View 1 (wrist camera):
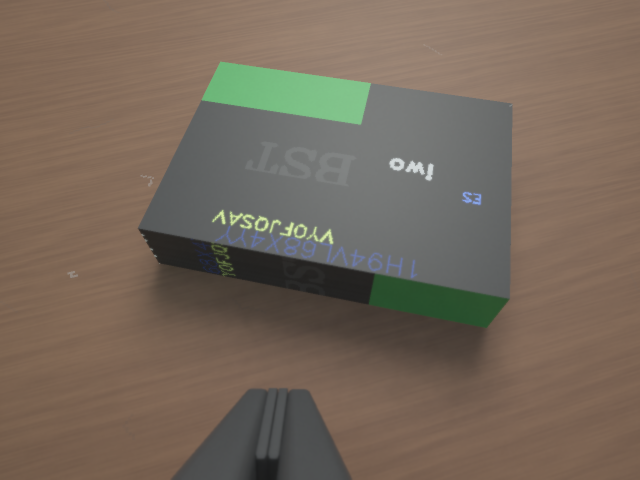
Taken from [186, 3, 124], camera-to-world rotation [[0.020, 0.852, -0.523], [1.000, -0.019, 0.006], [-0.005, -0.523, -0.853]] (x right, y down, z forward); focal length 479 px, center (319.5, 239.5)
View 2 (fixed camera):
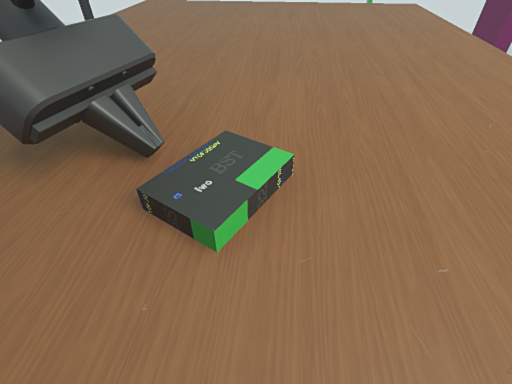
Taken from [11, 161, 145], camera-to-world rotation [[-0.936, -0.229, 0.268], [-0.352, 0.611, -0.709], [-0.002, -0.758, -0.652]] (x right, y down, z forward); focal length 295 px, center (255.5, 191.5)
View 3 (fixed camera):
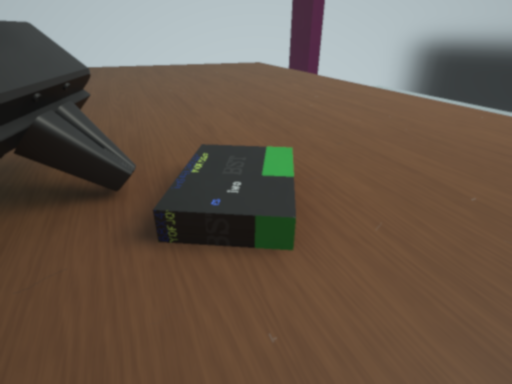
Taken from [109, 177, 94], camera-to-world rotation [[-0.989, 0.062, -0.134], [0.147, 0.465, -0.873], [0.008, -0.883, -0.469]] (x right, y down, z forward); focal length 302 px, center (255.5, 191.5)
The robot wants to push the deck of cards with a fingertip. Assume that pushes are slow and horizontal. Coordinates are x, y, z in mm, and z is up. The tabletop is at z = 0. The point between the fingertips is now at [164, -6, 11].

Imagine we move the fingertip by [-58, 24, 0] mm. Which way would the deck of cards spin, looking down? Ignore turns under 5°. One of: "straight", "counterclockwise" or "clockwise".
counterclockwise
